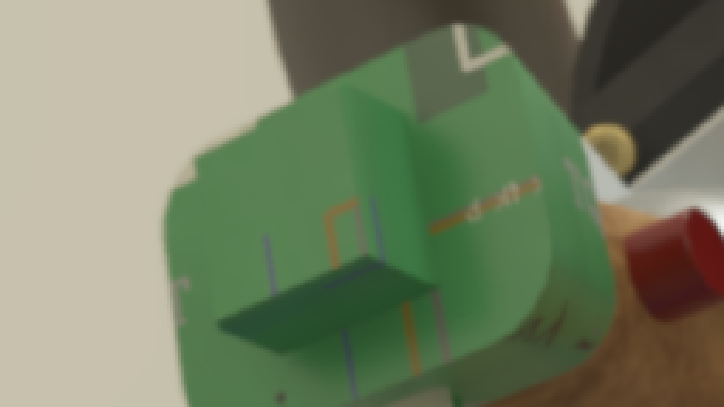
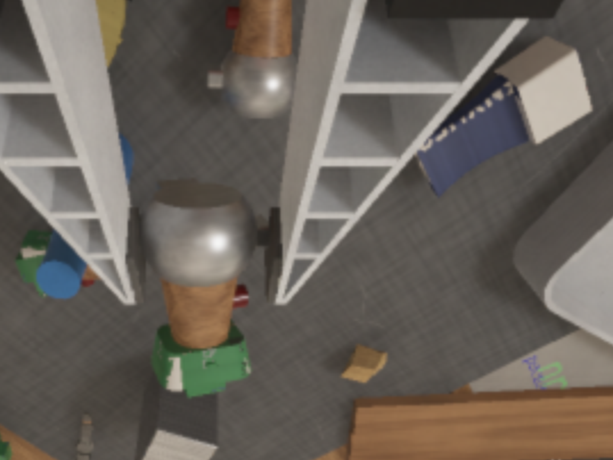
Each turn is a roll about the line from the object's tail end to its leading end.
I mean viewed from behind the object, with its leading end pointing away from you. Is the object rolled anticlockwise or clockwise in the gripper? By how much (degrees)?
18° anticlockwise
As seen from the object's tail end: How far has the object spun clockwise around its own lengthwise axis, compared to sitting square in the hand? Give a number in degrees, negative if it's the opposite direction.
-18
